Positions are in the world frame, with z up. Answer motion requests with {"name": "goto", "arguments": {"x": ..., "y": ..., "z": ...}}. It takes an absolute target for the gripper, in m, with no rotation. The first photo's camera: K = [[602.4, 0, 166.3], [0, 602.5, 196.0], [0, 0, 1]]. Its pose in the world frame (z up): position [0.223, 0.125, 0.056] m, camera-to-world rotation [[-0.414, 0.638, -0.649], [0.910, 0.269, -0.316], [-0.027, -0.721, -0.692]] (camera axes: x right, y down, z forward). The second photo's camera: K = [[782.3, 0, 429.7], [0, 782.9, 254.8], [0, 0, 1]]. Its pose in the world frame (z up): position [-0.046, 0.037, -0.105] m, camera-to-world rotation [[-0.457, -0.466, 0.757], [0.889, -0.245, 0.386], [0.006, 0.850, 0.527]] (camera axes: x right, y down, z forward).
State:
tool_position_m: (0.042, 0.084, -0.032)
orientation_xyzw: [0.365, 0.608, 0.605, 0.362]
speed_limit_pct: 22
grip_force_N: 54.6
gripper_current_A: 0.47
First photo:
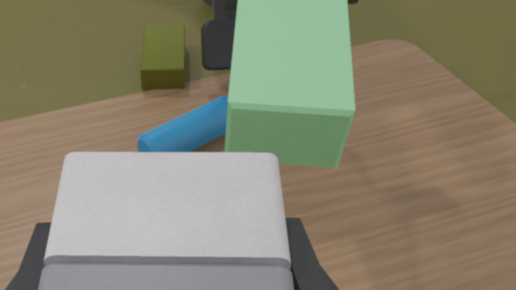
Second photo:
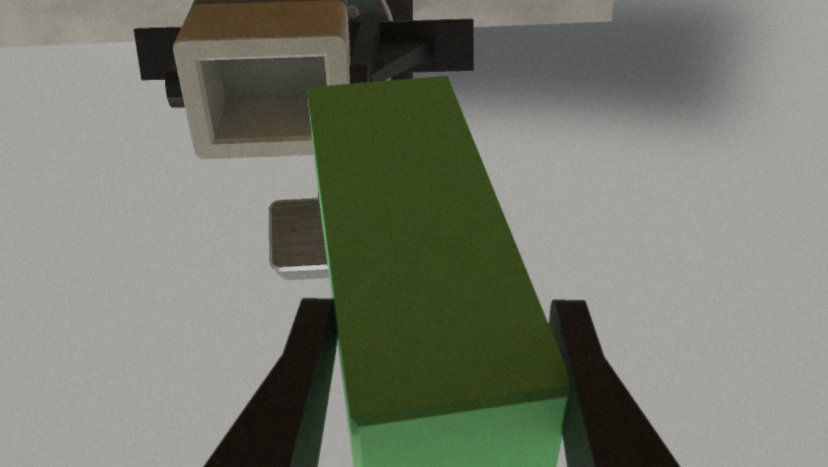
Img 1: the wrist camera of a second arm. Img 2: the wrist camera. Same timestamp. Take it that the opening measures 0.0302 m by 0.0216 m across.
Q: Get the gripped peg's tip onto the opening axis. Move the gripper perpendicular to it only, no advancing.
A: {"name": "goto", "arguments": {"x": 0.053, "y": 0.059, "z": -0.025}}

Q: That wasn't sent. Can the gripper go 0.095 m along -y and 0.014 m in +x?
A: {"name": "goto", "arguments": {"x": 0.056, "y": -0.011, "z": -0.032}}

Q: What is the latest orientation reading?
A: [0.365, 0.608, 0.605, 0.362]
